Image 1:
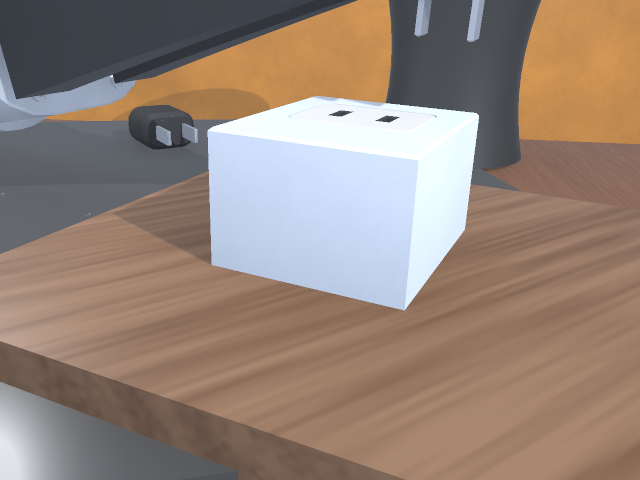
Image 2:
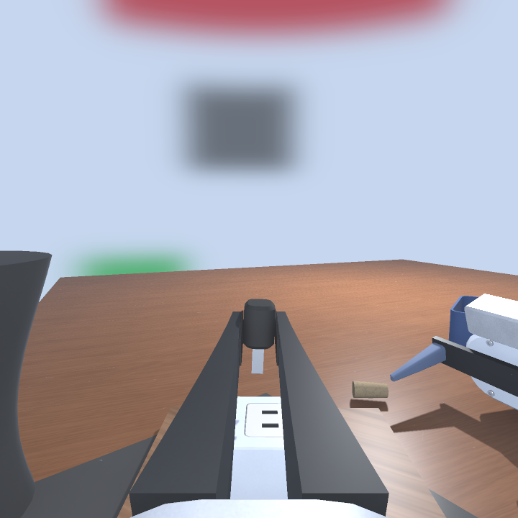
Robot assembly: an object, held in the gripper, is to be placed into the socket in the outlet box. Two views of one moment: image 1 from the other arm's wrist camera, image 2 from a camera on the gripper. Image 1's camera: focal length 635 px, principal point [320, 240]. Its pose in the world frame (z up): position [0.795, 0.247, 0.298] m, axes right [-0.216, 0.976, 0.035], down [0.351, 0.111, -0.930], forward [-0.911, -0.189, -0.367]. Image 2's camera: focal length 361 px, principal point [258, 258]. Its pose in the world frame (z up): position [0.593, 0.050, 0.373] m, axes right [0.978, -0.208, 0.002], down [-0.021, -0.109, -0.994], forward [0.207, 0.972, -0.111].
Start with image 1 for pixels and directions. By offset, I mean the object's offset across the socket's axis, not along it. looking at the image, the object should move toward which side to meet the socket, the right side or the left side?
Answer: the left side

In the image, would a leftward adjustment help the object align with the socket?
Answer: Yes

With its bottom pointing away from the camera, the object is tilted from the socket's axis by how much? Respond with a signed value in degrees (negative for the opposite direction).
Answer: +3

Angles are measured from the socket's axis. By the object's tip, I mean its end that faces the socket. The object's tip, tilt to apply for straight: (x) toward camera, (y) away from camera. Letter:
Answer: x
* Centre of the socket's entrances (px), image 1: [364, 116]
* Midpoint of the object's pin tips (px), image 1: [446, 38]
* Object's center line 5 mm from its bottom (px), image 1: [449, 16]
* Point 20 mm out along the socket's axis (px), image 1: [368, 33]
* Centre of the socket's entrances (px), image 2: [270, 418]
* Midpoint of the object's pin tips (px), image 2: [257, 369]
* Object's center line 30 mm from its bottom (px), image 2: [259, 317]
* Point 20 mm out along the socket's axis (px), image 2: [270, 382]
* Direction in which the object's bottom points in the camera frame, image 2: [-0.04, 1.00, 0.07]
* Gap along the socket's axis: 19.6 mm
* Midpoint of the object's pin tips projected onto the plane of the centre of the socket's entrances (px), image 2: [257, 401]
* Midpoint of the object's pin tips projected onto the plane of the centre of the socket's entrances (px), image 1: [438, 119]
